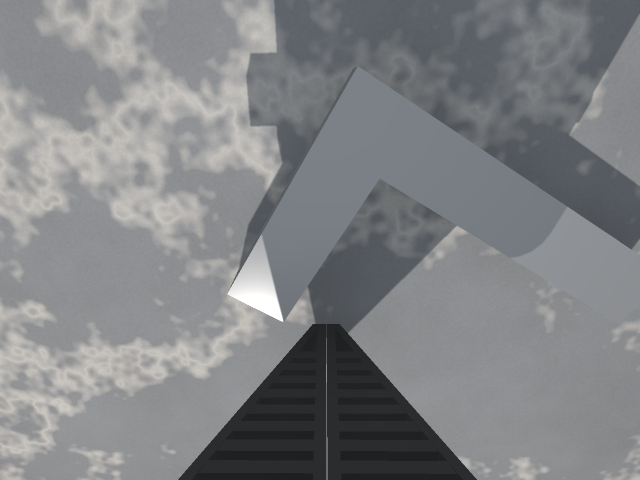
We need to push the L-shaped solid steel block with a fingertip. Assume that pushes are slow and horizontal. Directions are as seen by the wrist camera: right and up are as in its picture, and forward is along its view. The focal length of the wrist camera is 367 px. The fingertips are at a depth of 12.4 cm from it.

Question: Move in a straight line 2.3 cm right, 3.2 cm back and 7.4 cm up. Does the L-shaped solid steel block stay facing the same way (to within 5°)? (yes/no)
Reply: no
